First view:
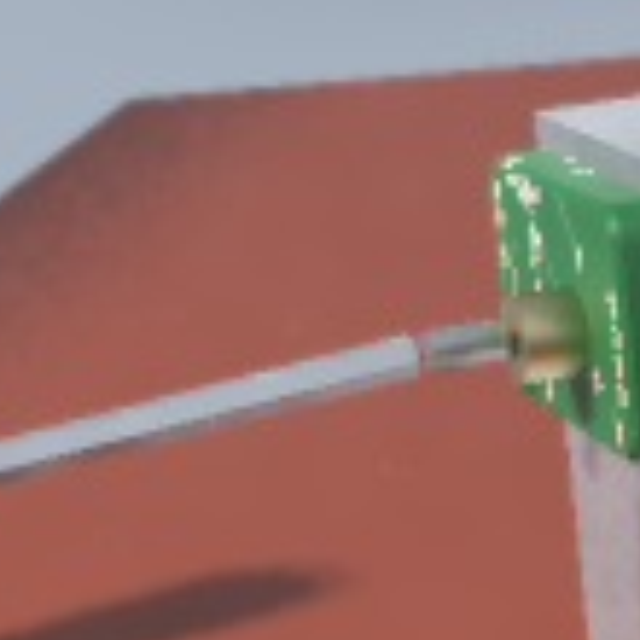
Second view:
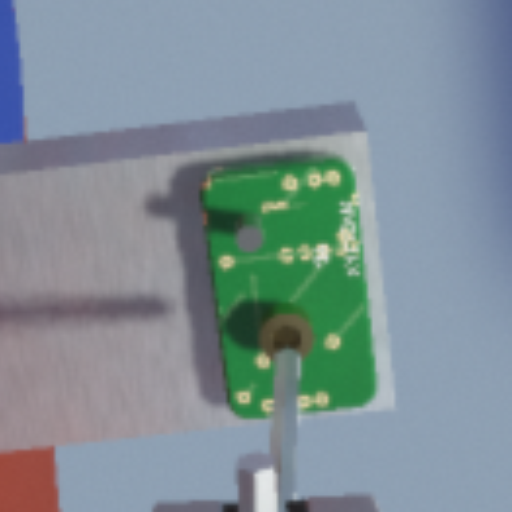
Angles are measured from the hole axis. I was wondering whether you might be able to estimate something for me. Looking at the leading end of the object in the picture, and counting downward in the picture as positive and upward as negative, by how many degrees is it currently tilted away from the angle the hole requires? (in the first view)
-5°
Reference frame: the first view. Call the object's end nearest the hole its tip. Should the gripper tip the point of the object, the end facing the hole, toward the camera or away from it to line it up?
Toward the camera
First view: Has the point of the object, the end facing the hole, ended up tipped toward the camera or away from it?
Away from it
